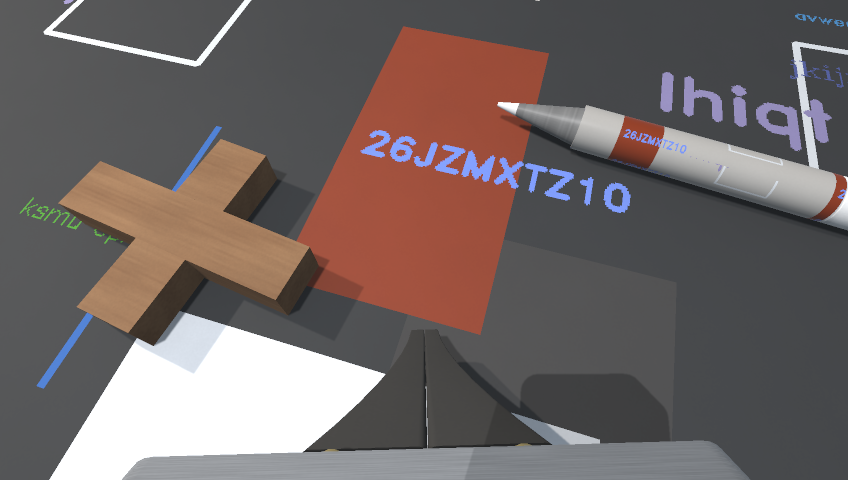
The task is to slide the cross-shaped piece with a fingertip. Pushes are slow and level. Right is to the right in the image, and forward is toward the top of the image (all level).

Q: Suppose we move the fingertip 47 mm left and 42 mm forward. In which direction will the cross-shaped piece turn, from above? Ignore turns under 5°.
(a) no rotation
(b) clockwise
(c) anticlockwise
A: c

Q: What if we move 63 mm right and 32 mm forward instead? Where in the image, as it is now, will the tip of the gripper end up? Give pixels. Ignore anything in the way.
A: (601, 259)
